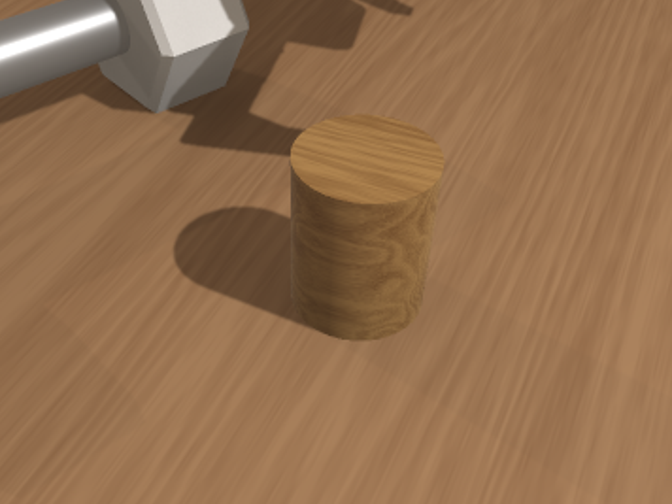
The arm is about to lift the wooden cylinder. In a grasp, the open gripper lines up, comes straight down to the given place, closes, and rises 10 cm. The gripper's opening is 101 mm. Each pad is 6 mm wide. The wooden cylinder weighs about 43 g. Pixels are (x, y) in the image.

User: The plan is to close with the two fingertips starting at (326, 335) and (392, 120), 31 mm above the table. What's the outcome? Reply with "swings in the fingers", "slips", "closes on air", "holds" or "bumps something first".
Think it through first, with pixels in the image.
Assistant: Way in: clear.
The fingers overlap it by 20 mm from their tips.
Width at the pads: 41 mm
Once gripped, the pads press on it head-on.
Weight: about 43 g
Center of mass: (361, 229), 0 mm horizontally from the middle of where it's gripped
The pads can hold that.
Answer: holds
